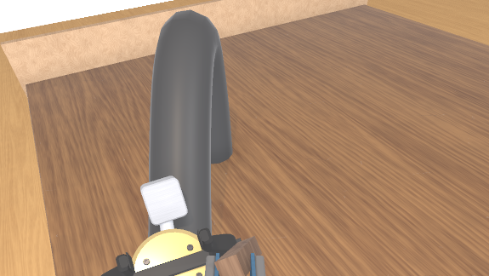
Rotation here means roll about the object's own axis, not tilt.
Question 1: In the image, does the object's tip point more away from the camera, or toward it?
Away
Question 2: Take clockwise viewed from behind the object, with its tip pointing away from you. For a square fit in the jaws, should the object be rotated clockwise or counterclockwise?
Clockwise
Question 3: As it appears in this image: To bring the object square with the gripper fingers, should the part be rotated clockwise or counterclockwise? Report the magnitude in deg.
23° clockwise
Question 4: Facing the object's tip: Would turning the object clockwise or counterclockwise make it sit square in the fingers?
Counterclockwise
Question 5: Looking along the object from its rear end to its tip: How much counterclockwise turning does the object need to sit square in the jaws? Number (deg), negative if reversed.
-23
